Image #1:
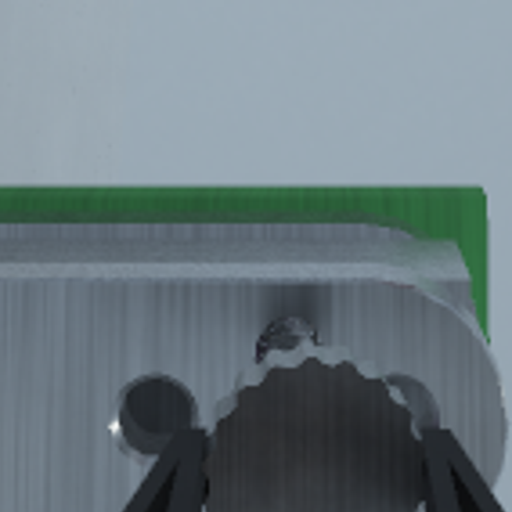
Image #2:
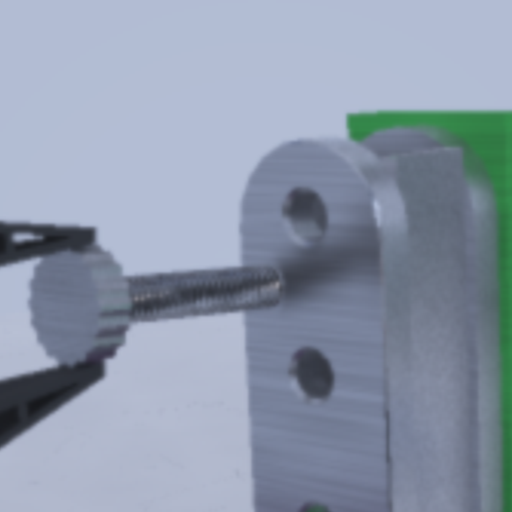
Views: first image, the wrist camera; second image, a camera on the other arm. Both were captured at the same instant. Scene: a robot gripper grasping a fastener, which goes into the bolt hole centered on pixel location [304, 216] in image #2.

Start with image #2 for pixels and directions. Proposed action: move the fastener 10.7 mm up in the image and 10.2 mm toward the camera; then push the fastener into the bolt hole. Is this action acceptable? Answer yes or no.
No. Swing the fastener's back end 5° down in the image and 4° toward the camera, pivoting on its tip. Then make that move, and push it straight in.
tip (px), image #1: (288, 352)
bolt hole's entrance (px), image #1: (395, 420)
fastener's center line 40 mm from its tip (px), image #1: (312, 461)
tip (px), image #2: (269, 286)
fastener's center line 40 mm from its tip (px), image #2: (87, 303)
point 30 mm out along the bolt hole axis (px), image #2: (181, 238)
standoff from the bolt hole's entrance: 1.0 mm
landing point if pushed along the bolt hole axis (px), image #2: (273, 285)
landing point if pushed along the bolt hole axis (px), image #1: (288, 349)
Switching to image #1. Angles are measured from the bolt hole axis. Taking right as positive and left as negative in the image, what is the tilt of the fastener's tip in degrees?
-4°
